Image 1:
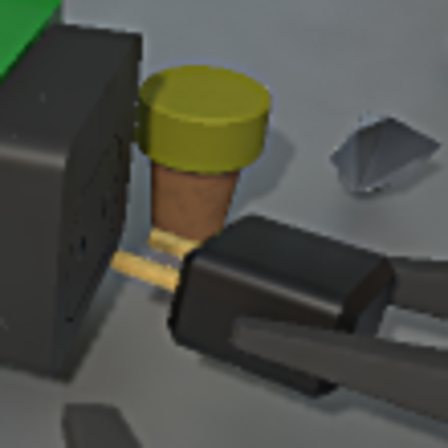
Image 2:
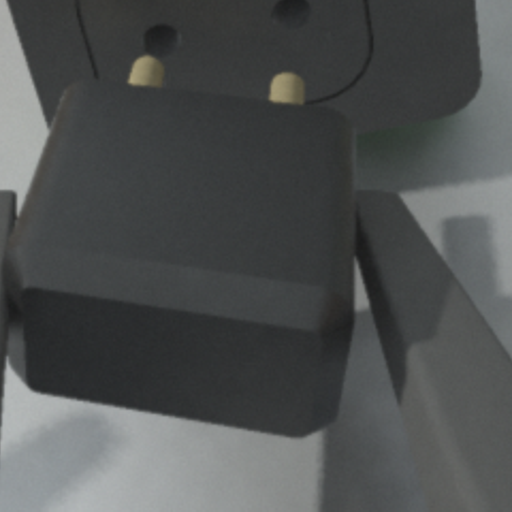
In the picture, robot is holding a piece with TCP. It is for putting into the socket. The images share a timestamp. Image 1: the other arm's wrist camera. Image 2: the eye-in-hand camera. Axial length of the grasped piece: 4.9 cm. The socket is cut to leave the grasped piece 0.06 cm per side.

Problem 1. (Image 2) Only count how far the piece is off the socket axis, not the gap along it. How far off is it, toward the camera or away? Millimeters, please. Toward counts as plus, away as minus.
-1.6 mm
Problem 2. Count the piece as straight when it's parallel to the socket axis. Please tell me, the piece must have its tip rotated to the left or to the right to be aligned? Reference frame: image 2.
To the left.
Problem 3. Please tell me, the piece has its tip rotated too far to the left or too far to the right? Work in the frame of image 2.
Too far to the right.
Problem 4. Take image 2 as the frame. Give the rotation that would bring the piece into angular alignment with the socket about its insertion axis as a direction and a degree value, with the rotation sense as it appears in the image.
anticlockwise 14 deg
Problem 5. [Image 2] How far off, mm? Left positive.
2.5 mm
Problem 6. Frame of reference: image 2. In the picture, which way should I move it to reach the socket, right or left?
right
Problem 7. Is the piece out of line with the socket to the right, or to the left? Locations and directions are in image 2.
left
